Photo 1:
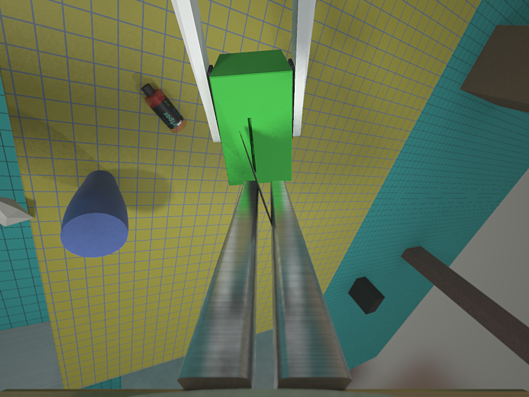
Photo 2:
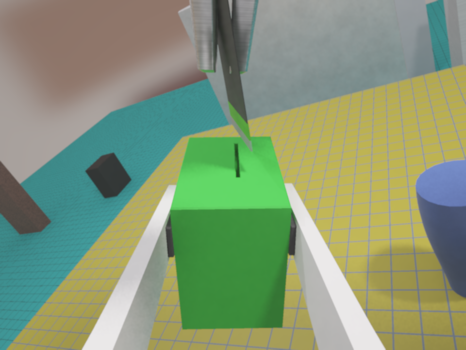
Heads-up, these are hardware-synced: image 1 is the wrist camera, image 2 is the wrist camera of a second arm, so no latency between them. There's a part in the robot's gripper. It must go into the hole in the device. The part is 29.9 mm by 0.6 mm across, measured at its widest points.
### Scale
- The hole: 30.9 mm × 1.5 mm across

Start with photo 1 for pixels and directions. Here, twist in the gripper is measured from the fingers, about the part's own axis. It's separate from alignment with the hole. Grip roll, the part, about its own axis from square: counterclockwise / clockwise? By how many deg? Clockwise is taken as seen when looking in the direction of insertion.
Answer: 16° counterclockwise

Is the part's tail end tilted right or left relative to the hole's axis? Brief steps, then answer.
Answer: Leading end at (249, 158)
30 mm back along its center line: (261, 193)
If it were straight, that would be at (249, 196)
The difference has a component of 11.9 px right
At about 2.5 px/mm, that's 11.9 / 2.5 = 4.8 mm
Its tail end leans asin(4.8 / 30) = 9° that way, so its leading end points left
So: Right

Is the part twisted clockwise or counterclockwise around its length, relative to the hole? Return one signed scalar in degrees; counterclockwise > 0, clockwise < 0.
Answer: 12
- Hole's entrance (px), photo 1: (252, 147)
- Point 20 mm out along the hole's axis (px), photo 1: (252, 168)
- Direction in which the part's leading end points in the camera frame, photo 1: [-0.21, -0.60, 0.78]
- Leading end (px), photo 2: (241, 136)
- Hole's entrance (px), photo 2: (237, 158)
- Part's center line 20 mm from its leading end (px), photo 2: (232, 83)
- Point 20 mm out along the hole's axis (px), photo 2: (236, 106)
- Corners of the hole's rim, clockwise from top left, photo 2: (234, 143), (238, 143), (240, 177), (236, 177)
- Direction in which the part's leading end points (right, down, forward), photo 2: [0.17, 0.87, 0.47]
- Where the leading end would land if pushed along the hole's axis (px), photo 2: (241, 156)
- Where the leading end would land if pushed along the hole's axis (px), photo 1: (249, 150)

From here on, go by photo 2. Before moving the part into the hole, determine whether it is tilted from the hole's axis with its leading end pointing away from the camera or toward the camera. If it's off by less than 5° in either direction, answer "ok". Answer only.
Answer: ok

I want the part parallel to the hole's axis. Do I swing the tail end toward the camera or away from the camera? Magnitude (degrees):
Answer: 1° away
